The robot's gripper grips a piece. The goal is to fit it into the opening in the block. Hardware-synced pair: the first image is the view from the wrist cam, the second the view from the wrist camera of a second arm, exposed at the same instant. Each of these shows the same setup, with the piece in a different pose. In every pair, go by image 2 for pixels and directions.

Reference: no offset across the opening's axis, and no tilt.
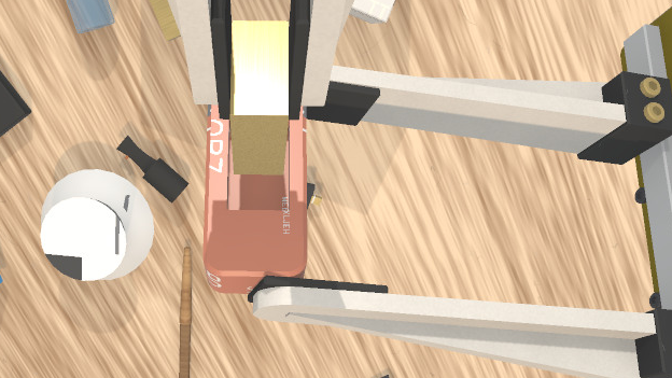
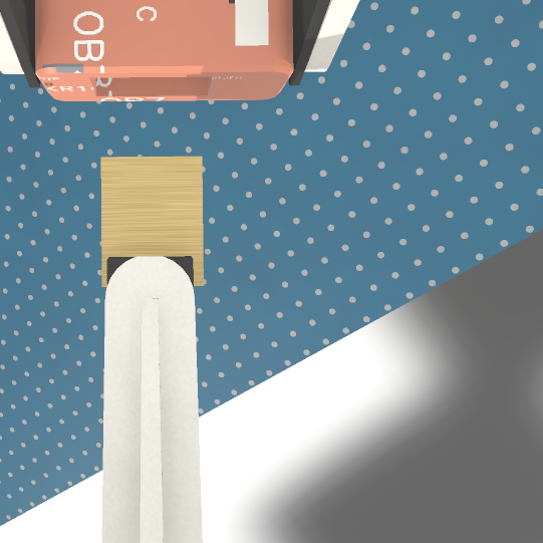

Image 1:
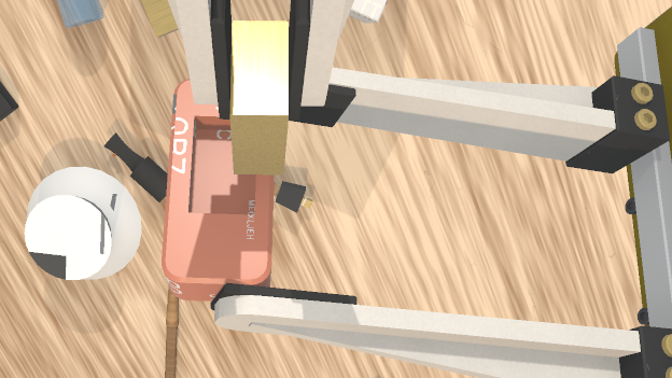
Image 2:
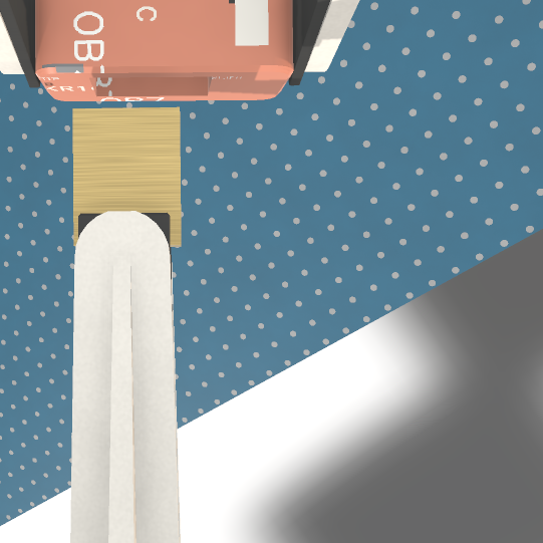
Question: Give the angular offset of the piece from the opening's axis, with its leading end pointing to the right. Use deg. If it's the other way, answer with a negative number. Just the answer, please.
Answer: 0
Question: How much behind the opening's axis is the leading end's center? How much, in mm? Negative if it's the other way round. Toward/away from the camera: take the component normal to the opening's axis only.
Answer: -8
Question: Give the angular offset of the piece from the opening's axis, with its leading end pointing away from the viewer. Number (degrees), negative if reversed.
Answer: 0
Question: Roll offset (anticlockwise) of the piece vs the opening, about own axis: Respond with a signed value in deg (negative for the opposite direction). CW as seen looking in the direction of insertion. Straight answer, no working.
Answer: +1
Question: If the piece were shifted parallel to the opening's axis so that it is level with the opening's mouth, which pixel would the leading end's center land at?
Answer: (128, 76)
